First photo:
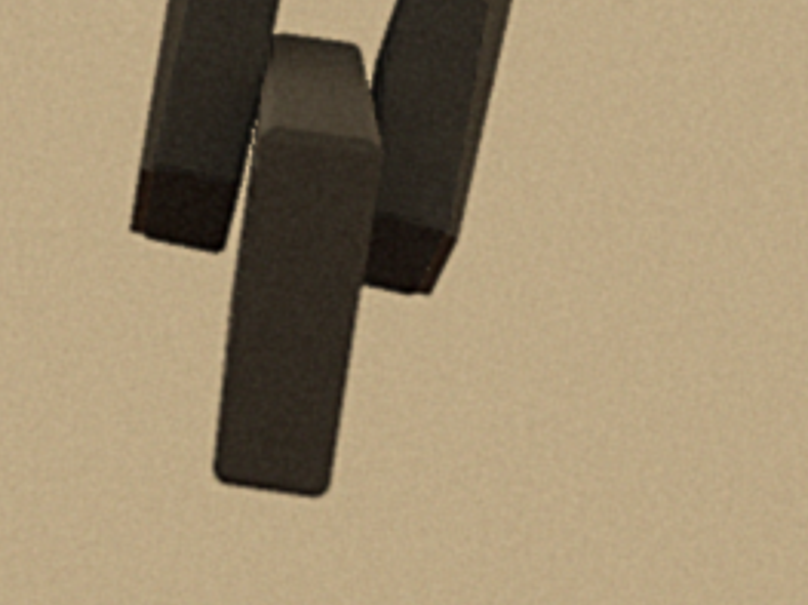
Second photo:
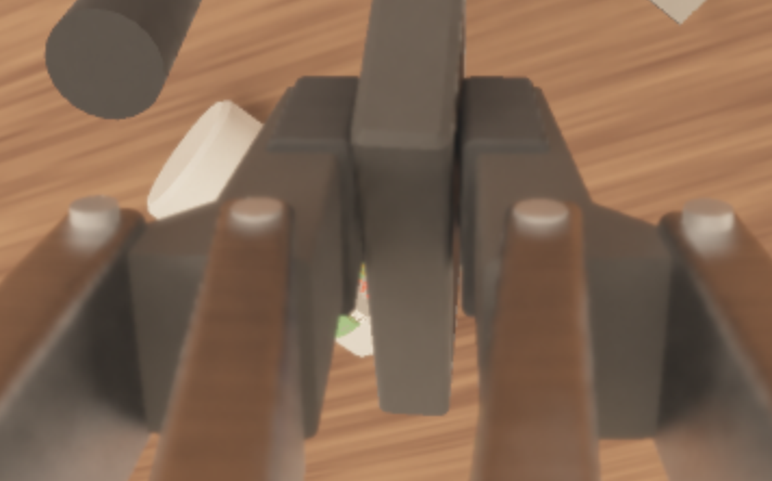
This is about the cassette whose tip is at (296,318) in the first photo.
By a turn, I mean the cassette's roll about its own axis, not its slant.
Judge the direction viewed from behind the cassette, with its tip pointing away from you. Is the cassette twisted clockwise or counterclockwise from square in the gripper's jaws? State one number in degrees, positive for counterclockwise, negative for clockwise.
-3.9
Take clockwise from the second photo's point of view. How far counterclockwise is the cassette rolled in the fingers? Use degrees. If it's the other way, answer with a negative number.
-3.9
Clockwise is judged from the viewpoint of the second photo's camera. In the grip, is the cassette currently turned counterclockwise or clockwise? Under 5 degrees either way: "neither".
neither
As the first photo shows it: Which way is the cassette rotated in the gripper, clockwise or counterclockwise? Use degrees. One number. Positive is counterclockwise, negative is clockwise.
+3.9
